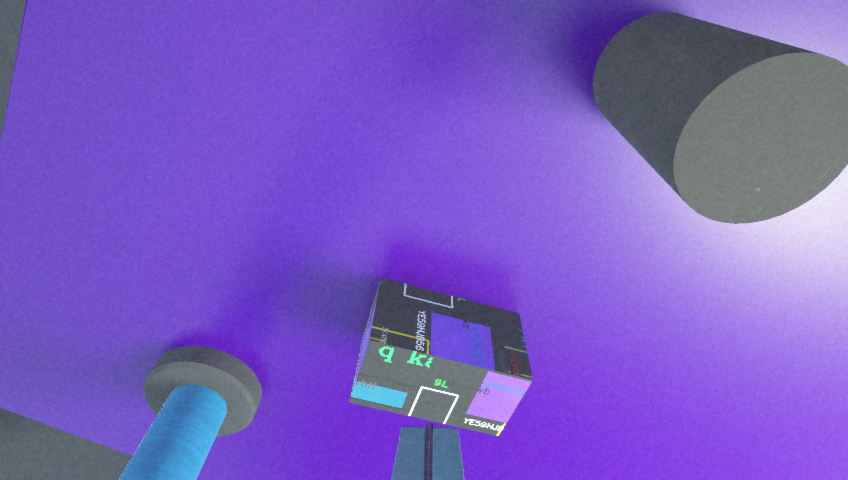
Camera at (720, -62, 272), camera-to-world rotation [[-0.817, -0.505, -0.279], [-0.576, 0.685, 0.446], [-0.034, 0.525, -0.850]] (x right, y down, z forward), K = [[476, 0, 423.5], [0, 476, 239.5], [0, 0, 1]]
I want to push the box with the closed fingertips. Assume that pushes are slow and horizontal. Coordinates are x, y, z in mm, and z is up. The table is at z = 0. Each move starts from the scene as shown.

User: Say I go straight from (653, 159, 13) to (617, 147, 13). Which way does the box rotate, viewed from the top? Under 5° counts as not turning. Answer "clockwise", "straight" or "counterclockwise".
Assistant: straight

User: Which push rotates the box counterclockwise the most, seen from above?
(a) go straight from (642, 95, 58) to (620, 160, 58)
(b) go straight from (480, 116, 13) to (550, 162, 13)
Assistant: (a)

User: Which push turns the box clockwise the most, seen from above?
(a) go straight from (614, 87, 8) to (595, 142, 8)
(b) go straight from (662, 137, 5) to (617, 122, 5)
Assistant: (b)
